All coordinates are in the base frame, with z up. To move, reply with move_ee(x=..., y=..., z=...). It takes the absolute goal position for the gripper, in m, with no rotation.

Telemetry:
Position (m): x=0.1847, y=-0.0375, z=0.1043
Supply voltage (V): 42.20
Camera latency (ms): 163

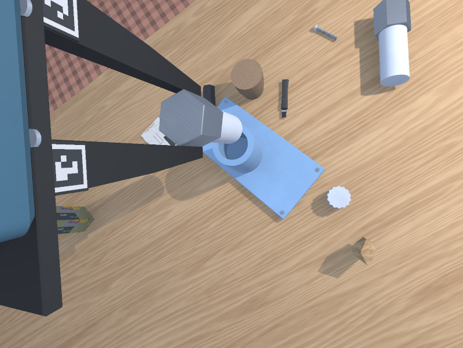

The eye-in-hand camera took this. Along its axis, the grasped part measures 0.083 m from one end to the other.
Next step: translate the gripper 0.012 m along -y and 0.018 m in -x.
move_ee(x=0.1667, y=-0.0495, z=0.1043)
